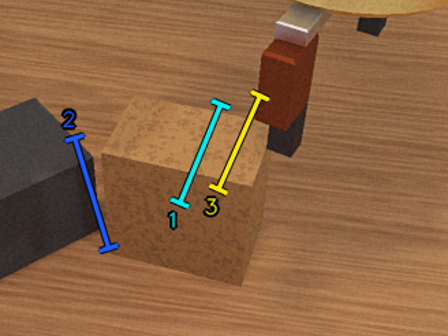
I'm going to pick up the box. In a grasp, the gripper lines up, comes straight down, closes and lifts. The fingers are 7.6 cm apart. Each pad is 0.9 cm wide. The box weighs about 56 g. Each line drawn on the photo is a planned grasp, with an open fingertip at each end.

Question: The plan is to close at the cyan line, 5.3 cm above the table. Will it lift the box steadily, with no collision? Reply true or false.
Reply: true
